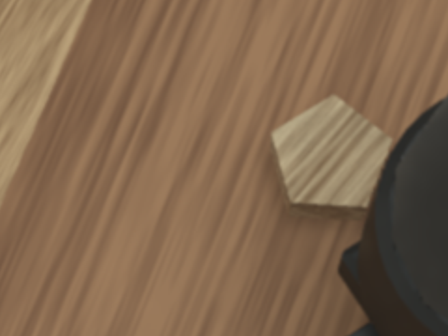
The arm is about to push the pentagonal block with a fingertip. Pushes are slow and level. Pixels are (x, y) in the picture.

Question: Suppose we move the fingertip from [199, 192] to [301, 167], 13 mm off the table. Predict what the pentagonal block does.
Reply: It slides along with almost no turn.
